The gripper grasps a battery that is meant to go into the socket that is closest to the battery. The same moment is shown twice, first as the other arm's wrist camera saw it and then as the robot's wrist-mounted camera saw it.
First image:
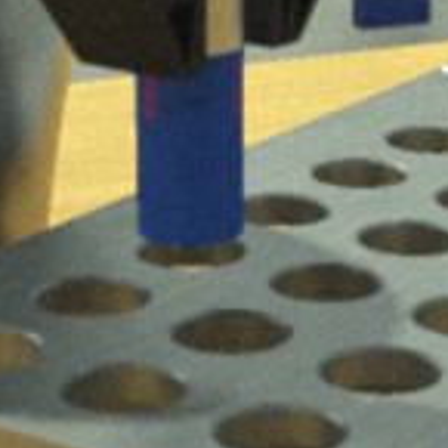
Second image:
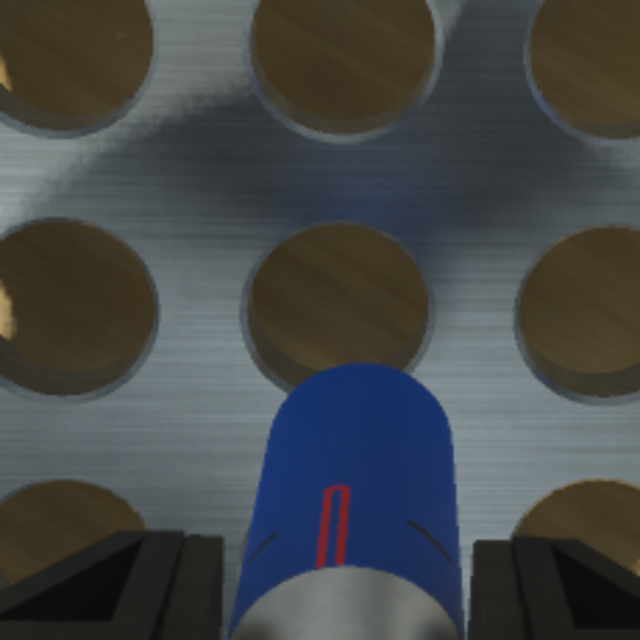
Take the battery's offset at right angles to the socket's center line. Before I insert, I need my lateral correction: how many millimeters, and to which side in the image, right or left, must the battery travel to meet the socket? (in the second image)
2.6 mm, left

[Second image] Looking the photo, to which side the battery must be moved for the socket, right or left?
Left

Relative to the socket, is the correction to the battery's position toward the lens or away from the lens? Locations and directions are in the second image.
Toward the lens

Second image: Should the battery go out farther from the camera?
No

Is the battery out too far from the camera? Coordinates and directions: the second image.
Yes
